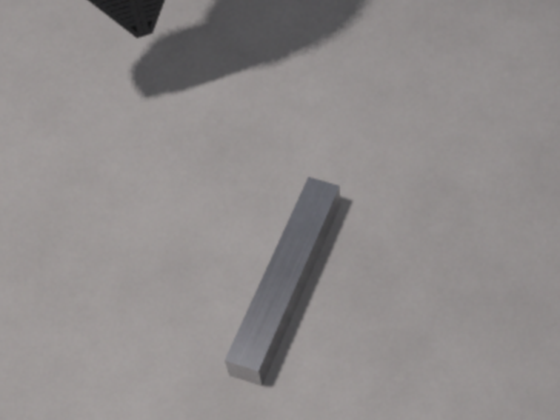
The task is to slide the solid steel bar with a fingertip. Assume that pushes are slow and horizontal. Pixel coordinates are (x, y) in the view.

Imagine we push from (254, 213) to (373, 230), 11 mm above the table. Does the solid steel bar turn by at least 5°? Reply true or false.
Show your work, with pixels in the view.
In the view, it goes mostly right.
The center of mass is at (286, 277).
The push's line passes above the center of mass.
Pushing right, above the center of mass, turns it clockwise.
Answer: true
